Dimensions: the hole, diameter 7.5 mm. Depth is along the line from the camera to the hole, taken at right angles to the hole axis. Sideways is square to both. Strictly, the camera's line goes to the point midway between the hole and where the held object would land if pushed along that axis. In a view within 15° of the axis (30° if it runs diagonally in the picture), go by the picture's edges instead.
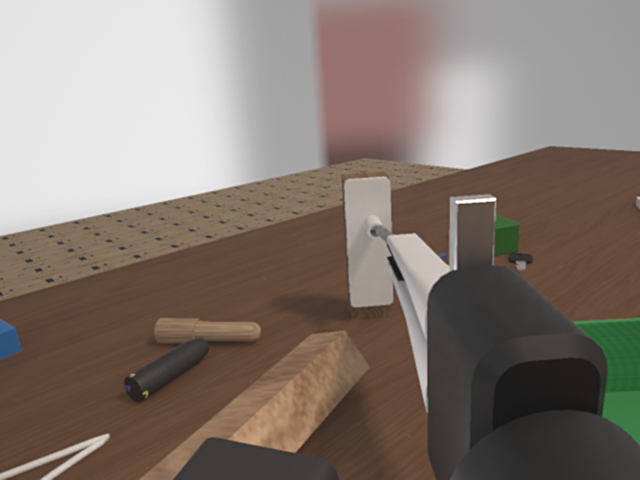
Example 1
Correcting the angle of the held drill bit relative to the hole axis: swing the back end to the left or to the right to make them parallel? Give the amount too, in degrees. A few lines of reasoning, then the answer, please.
Leading end at x=380, y=229
10 mm back along its center line: x=385, y=234
If it were straight, that would be at x=382, y=234
The difference has a component of 2.6 px to the right
At about 1.73 px/mm, that's 2.6 / 1.73 = 1.5 mm
Its back end leans asin(1.5 / 10) = 9° that way, so its leading end points to the left
=> Left, 9°
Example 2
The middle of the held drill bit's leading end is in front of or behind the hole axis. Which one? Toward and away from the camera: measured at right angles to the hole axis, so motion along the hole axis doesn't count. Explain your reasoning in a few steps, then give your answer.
Leading end at x=380, y=229, hole at x=376, y=231
Gap along the axis ≈ 5.9 mm
Pushed straight in, it lands at x=378, y=227
Its miss has a component of 2.6 px toward the viewer
Scale that way ≈ 1.55 px/mm
Offset = 2.6 / 1.55 = 1.7 mm
=> In front
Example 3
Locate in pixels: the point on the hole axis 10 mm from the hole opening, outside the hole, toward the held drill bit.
x=378, y=236
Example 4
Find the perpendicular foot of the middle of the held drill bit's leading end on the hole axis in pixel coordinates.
x=377, y=234
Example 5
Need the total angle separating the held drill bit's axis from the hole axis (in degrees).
9°
